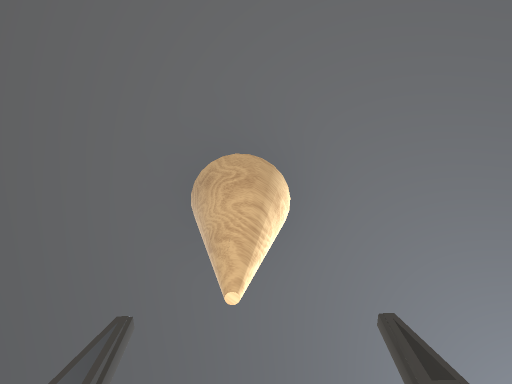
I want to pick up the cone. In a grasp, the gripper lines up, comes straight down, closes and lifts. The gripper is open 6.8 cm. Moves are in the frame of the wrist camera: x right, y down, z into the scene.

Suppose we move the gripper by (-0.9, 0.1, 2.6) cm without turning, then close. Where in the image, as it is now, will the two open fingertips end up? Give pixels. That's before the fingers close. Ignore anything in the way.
(132, 298) and (327, 296)

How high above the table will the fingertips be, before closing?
7.8 cm

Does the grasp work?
No

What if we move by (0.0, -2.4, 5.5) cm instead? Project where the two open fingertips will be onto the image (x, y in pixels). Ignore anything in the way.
(176, 220) and (335, 219)

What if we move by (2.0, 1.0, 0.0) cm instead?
(206, 358) and (449, 355)

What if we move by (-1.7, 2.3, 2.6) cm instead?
(109, 361) and (303, 359)

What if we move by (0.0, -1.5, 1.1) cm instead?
(145, 261) and (366, 259)

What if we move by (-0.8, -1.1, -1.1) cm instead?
(89, 294) and (361, 291)

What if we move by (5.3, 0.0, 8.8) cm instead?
(292, 262) and (423, 260)

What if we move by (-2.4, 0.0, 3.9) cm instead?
(105, 286) and (281, 284)
